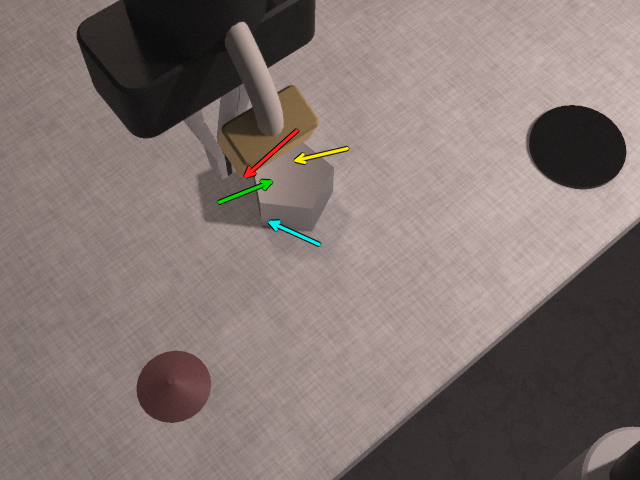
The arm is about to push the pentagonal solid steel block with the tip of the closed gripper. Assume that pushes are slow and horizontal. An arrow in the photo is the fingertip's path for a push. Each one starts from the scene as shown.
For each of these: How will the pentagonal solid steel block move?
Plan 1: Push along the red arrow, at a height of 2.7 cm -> It slides, and turns counterclockwise by about 15° (seen from above).
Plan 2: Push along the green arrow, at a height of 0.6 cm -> It slides, and turns clockwise by about 25° (seen from above).
